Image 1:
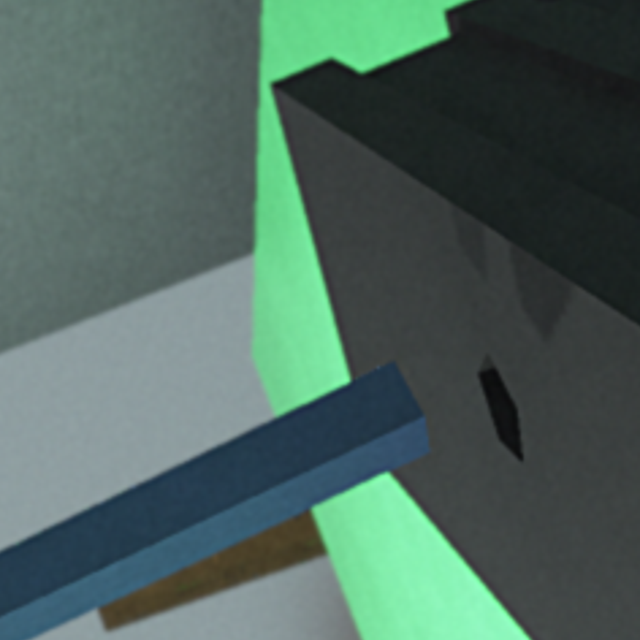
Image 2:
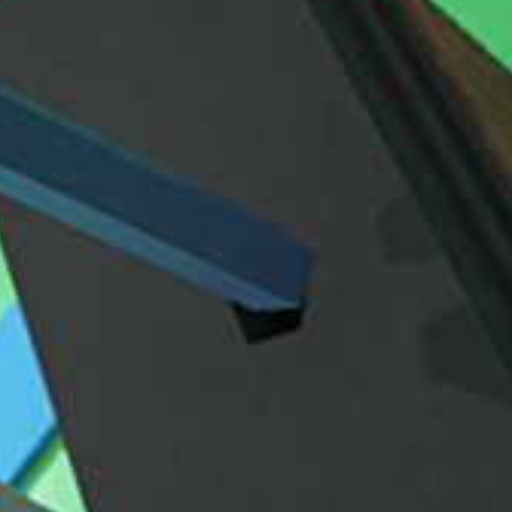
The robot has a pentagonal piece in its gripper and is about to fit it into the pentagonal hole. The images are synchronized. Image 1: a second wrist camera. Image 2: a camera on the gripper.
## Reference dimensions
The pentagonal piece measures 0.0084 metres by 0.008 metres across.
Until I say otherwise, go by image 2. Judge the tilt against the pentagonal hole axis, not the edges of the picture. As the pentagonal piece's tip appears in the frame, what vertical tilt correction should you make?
Tip tilted down
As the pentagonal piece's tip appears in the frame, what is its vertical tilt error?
Tip tilted up
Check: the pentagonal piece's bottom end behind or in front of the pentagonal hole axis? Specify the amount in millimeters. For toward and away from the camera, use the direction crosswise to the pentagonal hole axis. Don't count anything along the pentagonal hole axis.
in front, 6 mm
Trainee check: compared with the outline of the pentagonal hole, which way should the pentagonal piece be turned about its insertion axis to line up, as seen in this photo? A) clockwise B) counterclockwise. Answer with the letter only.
B
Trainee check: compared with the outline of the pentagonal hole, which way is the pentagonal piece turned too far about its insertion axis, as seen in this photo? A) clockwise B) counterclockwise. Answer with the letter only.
A
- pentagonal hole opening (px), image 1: (500, 407)
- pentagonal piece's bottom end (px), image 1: (406, 403)
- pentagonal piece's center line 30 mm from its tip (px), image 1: (63, 567)
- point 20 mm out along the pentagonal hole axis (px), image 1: (261, 494)
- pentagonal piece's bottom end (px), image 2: (279, 271)
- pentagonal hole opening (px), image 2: (270, 299)
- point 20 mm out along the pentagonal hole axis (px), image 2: (153, 220)
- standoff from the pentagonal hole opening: 8 mm
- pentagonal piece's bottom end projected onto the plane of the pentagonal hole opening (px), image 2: (322, 301)
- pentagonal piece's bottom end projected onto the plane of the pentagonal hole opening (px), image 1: (504, 367)
